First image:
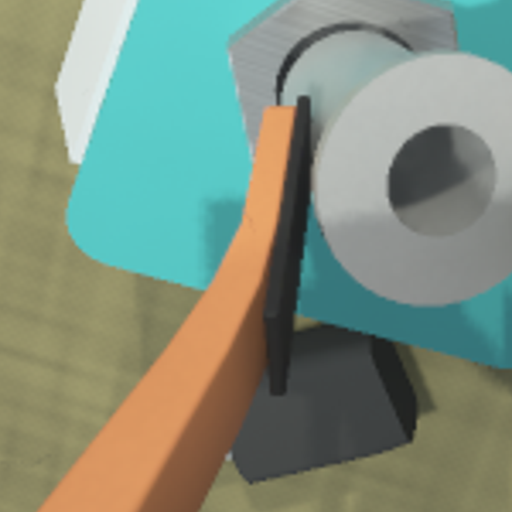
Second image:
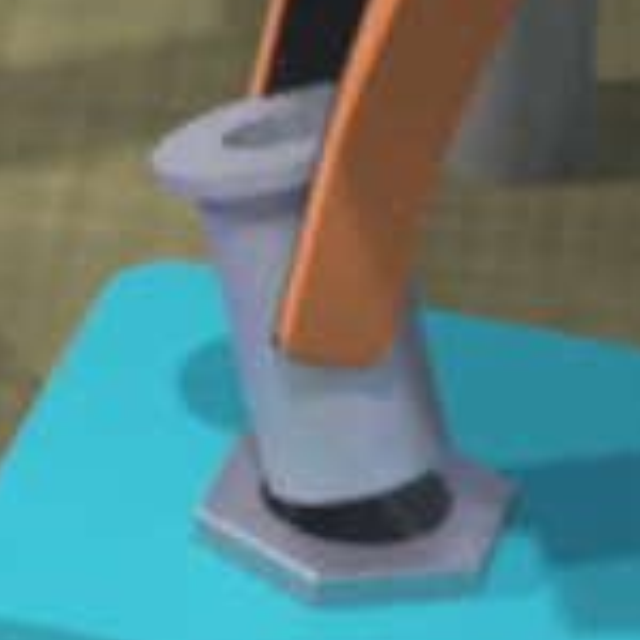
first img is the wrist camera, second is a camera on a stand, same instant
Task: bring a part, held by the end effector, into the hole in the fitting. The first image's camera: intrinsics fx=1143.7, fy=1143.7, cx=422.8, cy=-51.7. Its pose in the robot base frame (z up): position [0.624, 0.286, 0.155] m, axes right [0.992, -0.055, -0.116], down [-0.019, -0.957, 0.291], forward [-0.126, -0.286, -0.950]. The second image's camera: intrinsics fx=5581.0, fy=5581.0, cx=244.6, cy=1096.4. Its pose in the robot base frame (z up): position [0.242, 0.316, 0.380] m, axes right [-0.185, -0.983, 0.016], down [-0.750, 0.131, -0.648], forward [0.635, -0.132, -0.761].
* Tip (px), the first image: [353, 102]
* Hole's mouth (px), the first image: [351, 90]
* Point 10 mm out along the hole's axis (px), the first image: [354, 135]
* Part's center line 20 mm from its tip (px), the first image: [403, 147]
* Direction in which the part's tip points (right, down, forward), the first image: [-0.31, -0.09, 0.95]
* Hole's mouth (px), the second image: [356, 494]
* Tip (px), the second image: [359, 464]
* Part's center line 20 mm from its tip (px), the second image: [308, 254]
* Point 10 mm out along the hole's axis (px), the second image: [366, 397]
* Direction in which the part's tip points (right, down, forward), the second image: [0.23, 0.87, 0.43]
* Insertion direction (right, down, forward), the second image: [-0.07, 0.80, 0.60]
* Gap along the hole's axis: 3.1 mm
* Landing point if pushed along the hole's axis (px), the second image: [356, 494]
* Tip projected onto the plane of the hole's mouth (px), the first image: [352, 89]
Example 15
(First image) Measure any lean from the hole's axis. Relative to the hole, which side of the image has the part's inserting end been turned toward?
Left
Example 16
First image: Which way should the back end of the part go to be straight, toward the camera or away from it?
Away from the camera, by 16°.
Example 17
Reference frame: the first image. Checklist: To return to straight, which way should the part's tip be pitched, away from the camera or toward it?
The tip should be pitched 16° toward the camera.
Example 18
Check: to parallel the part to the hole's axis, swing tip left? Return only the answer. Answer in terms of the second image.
Yes
